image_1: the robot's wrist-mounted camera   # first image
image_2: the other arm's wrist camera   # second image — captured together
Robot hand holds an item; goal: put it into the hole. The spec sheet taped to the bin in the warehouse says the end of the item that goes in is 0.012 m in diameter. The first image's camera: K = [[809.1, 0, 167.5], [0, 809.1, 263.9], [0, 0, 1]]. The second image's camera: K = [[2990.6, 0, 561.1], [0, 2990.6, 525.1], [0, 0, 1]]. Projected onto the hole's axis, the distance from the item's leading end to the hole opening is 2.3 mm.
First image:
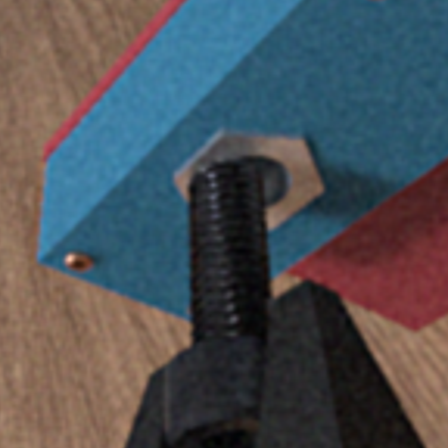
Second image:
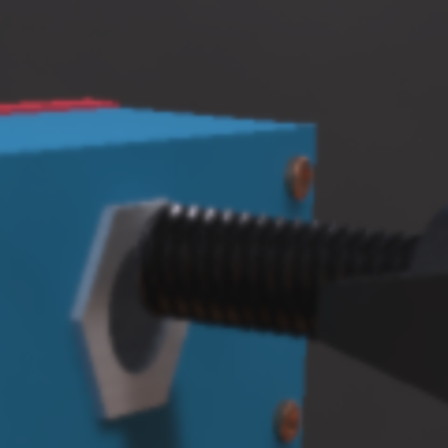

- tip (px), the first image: [225, 183]
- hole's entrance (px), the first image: [249, 185]
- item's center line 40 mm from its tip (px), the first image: [237, 428]
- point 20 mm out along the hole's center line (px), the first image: [261, 288]
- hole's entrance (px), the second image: [140, 308]
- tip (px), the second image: [162, 260]
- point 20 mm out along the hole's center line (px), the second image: [320, 329]
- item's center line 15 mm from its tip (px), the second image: [293, 278]
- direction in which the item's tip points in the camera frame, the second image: [-0.91, -0.15, 0.38]
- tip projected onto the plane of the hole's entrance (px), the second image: [142, 258]
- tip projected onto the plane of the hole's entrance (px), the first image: [224, 172]
